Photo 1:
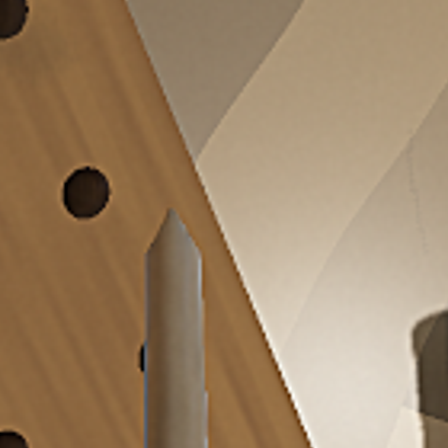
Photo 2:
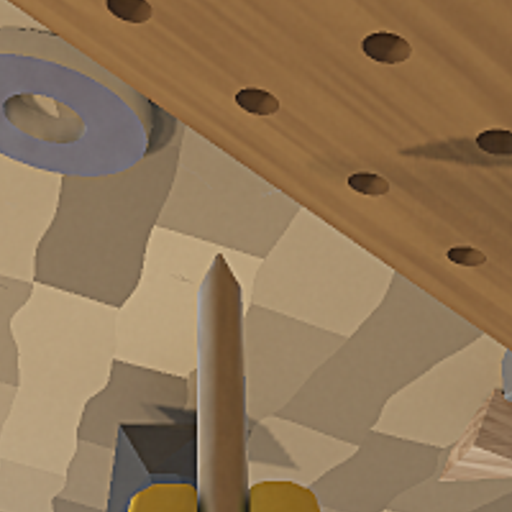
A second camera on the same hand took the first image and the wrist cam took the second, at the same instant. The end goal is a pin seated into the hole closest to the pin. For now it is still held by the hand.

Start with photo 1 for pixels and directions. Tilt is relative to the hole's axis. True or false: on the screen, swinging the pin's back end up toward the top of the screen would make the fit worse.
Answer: False

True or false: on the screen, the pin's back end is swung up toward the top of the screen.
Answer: False

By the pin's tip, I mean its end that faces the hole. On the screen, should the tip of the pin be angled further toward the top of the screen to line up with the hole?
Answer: No

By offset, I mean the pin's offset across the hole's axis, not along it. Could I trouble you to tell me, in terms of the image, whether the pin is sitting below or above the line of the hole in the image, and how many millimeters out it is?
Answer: Above, 2 mm

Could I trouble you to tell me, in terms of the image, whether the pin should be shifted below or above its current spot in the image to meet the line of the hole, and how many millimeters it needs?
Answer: Below, 2 mm

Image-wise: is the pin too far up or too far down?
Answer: Too far up

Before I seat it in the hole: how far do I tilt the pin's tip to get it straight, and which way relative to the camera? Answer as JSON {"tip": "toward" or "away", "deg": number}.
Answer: {"tip": "toward", "deg": 12}
